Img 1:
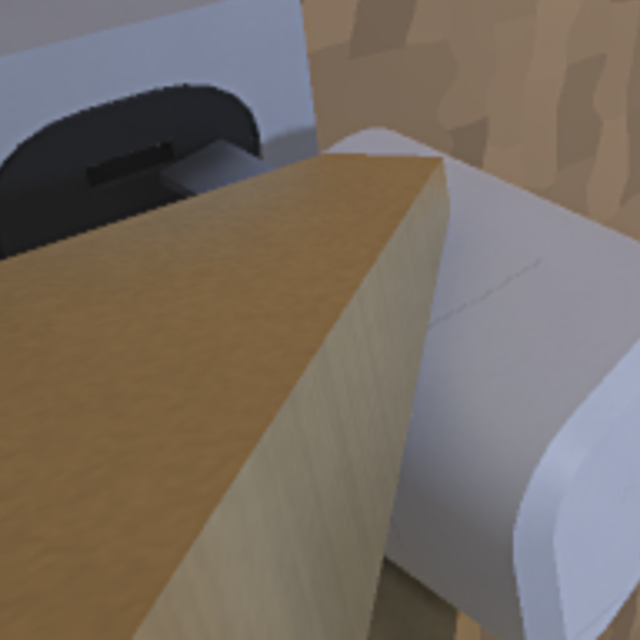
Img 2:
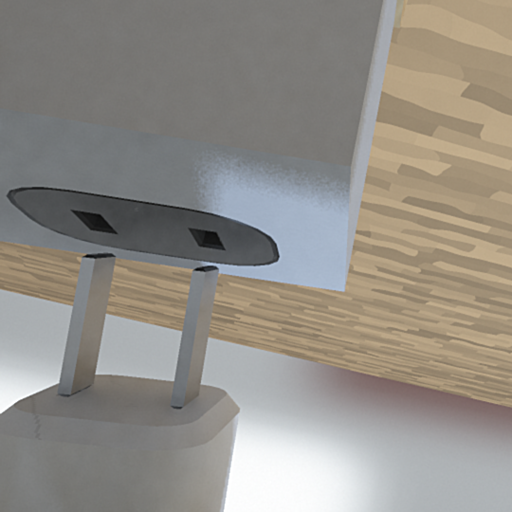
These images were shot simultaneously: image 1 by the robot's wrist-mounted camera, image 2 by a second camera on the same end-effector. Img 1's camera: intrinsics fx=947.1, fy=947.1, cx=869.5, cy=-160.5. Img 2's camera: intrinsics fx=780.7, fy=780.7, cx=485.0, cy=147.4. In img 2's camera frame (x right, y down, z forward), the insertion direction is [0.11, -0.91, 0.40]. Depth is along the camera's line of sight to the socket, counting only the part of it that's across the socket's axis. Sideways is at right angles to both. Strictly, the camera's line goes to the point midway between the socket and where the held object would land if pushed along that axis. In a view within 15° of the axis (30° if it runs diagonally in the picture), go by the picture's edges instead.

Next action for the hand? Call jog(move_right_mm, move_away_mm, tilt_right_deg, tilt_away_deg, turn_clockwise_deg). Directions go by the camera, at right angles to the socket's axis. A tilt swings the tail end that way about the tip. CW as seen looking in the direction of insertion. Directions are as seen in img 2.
jog(-1.1, -5.0, -6, -16, 3)
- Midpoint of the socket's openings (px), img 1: (141, 214)
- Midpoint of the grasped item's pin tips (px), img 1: (202, 206)
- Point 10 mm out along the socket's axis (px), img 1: (162, 266)
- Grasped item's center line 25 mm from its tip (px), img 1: (351, 291)
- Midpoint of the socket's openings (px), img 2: (151, 231)
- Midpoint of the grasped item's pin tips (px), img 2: (153, 260)
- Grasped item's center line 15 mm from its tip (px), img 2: (132, 386)
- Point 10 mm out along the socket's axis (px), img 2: (126, 316)
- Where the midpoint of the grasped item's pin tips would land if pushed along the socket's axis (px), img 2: (158, 242)
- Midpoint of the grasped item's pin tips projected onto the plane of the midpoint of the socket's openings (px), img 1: (197, 196)
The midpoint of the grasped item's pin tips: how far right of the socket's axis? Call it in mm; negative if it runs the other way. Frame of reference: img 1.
5.0
